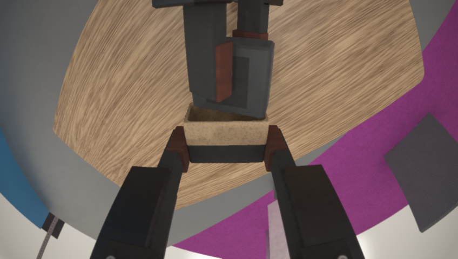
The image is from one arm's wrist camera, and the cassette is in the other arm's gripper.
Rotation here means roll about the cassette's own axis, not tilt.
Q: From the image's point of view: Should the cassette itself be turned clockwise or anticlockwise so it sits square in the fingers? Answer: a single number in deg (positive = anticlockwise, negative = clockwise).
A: -18

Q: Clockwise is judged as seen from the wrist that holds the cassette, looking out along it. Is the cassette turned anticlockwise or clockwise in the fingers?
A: anticlockwise

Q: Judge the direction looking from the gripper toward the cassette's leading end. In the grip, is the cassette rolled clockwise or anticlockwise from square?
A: anticlockwise
